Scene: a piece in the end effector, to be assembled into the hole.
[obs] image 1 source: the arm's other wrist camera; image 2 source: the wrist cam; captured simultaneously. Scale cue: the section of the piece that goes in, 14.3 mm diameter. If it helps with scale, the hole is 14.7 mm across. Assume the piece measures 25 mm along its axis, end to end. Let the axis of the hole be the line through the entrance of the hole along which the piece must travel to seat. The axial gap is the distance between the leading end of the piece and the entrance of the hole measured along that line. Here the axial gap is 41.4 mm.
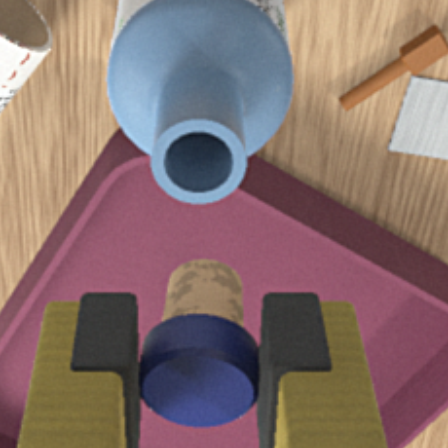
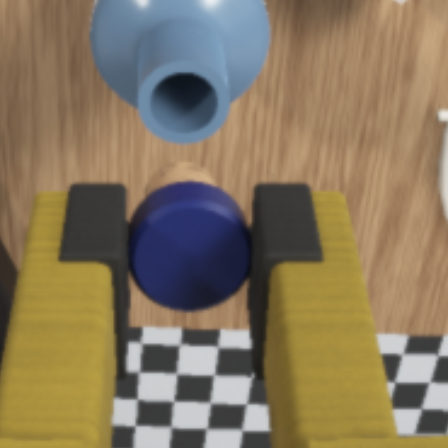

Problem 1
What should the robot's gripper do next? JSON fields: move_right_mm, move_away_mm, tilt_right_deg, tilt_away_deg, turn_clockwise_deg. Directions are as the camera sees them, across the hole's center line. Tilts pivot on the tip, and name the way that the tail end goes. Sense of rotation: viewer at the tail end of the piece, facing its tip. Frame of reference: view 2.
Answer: {"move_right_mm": 1.6, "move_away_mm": 1.8, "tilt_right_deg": -3, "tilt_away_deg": 7, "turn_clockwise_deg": 0}
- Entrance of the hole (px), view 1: (198, 162)
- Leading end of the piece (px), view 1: (205, 286)
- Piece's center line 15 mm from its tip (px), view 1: (201, 348)
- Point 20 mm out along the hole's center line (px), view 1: (197, 214)
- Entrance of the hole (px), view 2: (183, 103)
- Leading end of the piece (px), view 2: (180, 196)
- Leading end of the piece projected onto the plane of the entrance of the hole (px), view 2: (176, 96)
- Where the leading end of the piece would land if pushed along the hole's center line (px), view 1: (206, 170)
